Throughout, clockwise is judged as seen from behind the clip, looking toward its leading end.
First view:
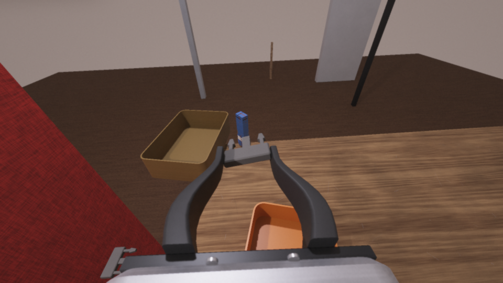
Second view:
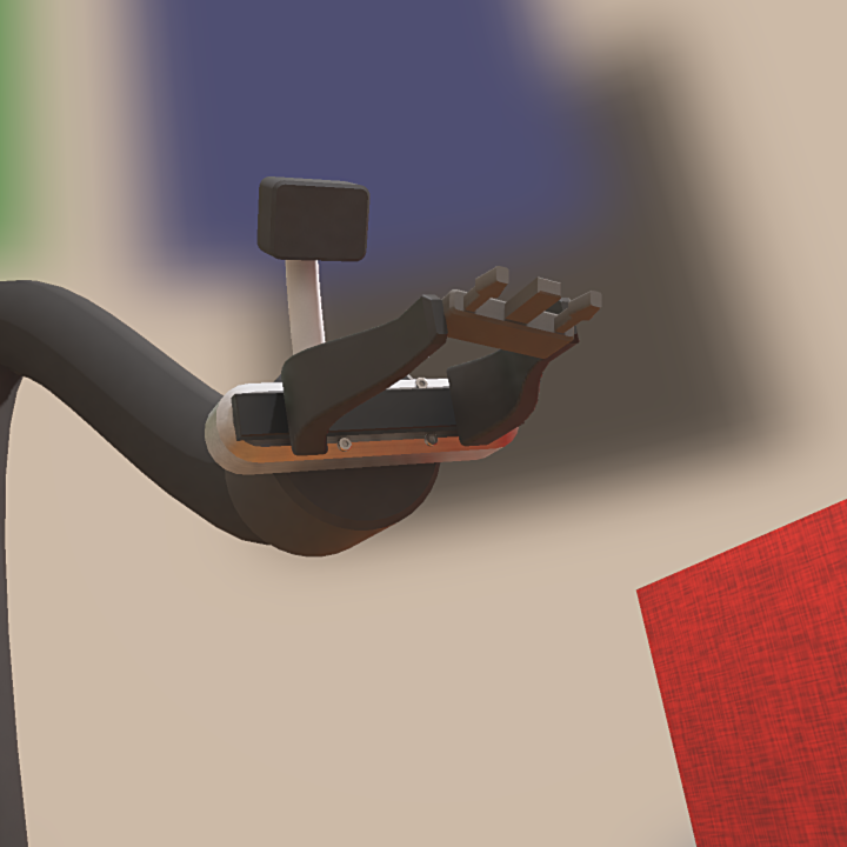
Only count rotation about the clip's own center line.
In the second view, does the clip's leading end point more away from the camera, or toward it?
Toward
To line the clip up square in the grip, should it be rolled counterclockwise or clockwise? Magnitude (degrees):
Clockwise, 12.7°
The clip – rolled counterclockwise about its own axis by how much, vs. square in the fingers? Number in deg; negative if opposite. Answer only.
12.7
